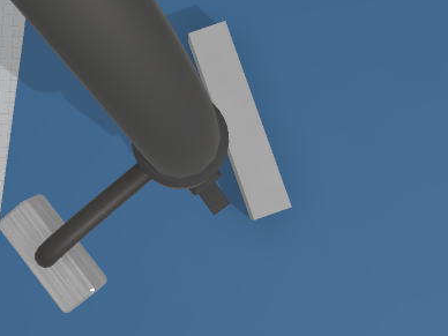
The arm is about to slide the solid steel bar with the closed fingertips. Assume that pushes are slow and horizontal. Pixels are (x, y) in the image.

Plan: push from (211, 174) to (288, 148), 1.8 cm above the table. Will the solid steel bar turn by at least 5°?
Yes.
